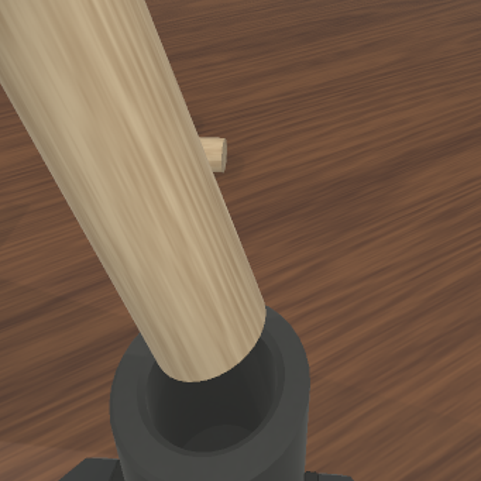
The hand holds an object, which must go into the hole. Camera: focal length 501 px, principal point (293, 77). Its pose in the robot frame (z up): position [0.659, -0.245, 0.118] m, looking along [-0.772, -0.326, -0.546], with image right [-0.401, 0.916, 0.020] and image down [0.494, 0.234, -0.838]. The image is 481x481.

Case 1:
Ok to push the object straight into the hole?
Not yet. Tilt the object's back end 15.1 degrees to the right and 6.0 degrees toward the viewer, pivoting on its tip. Then slide it straight in.
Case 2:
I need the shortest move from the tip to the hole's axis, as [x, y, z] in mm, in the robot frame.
[0.3, -0.1, 0.0]
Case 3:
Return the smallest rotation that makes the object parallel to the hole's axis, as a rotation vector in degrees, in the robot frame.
[-16, -4, -2]
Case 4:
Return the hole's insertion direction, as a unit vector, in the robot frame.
[0.09, 0.04, -1.00]
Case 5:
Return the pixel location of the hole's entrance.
(212, 374)
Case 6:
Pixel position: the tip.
(210, 325)
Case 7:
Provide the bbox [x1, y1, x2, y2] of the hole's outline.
[145, 317, 277, 447]
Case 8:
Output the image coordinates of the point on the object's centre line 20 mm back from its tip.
(132, 159)
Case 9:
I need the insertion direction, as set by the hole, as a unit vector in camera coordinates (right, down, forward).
[-0.02, 0.89, 0.46]
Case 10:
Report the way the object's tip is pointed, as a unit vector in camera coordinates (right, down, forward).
[0.25, 0.88, 0.41]
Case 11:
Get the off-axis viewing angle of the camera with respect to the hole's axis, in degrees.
32.4
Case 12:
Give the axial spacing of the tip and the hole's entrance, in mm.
7.5
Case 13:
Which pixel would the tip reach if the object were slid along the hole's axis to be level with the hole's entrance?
(214, 372)
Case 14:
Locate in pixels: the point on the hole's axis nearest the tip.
(208, 327)
